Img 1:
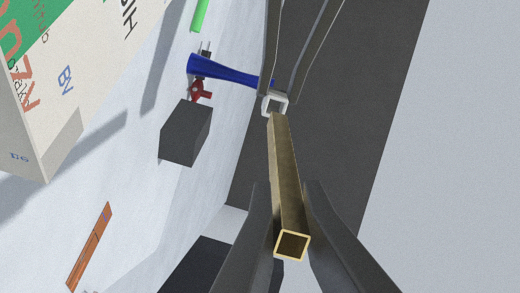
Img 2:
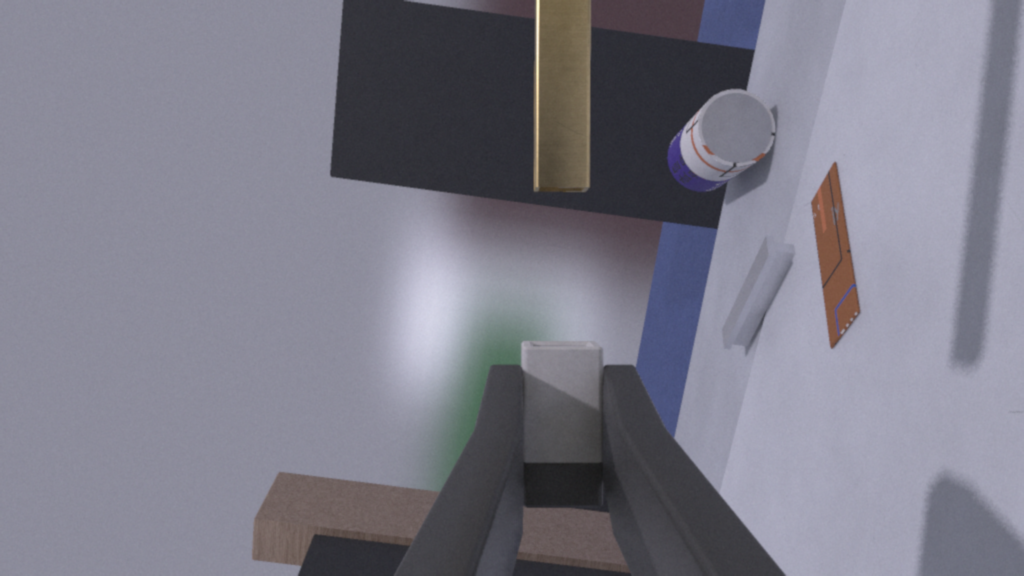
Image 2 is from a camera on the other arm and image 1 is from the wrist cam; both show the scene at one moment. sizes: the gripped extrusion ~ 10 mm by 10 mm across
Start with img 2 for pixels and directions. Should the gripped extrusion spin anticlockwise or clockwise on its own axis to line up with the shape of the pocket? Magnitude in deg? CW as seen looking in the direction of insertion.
0.0°
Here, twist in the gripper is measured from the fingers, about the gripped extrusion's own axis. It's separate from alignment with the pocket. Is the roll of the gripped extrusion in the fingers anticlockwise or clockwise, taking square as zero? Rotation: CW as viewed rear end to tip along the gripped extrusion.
Clockwise
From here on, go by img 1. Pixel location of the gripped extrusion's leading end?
[276, 120]
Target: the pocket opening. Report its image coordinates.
[275, 108]
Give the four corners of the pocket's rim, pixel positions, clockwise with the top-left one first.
[269, 98], [284, 103], [280, 117], [265, 113]
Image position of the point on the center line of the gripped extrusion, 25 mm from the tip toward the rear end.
[278, 133]
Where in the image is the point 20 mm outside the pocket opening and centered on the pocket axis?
[276, 116]
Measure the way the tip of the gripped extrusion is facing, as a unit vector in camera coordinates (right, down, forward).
[0.00, -0.34, 0.94]
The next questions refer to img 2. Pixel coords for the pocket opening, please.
[560, 343]
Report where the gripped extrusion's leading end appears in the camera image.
[561, 189]
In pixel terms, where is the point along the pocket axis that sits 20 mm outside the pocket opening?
[560, 238]
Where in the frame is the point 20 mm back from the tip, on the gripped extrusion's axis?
[561, 83]
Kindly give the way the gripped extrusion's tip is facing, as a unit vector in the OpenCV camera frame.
[0.00, 1.00, 0.02]
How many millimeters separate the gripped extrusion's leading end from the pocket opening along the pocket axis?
29.2 mm
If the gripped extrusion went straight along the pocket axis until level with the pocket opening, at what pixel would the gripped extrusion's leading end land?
[560, 343]
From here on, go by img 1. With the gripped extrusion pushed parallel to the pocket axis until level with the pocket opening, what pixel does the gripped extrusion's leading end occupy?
[275, 108]
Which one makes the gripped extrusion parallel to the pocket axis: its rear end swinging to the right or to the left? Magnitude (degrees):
0.4° right
